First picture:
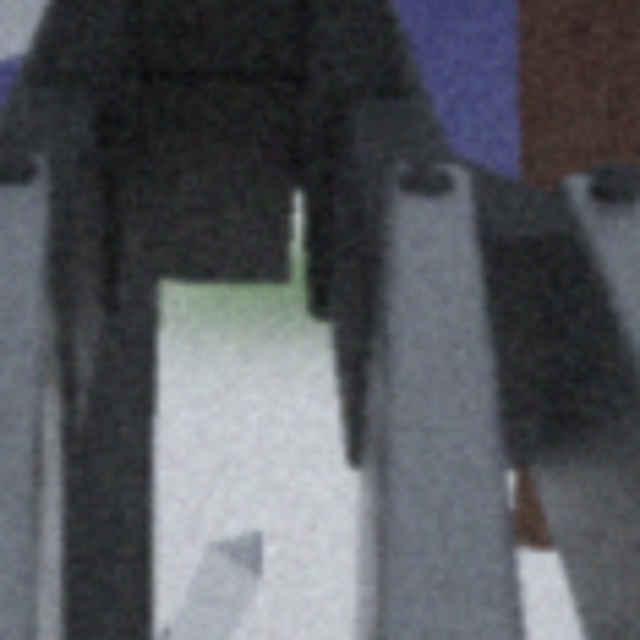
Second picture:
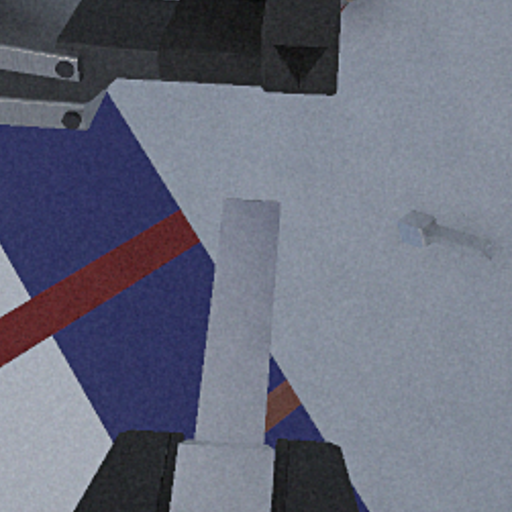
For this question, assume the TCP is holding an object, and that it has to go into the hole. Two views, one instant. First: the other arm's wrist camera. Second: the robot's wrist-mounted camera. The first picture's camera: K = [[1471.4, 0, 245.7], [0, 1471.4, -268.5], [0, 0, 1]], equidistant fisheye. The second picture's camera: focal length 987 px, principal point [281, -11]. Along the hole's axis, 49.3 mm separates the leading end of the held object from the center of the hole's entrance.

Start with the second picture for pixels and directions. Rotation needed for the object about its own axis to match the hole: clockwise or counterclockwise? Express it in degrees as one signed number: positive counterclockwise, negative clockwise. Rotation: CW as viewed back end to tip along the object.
0
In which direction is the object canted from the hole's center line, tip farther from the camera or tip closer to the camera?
closer
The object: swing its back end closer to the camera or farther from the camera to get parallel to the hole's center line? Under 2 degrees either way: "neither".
closer
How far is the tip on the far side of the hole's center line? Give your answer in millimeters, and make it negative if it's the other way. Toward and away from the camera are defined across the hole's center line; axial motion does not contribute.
-4.5
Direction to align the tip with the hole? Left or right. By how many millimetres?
5.9 mm right
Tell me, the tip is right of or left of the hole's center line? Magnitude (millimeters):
5.9 mm left
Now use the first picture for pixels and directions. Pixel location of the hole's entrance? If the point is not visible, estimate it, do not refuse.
[216, 246]
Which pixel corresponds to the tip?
[244, 547]
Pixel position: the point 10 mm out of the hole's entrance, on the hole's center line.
[215, 309]
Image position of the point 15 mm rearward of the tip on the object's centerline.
[216, 611]
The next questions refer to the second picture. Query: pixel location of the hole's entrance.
[300, 60]
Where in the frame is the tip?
[252, 207]
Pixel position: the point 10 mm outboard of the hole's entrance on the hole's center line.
[298, 89]
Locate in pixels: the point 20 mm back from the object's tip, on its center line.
[241, 324]
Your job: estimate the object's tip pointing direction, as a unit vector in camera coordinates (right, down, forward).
[0.06, -0.70, 0.71]
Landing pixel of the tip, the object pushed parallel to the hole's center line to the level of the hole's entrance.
[273, 39]
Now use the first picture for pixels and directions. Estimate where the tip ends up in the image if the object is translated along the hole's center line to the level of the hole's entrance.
[257, 275]
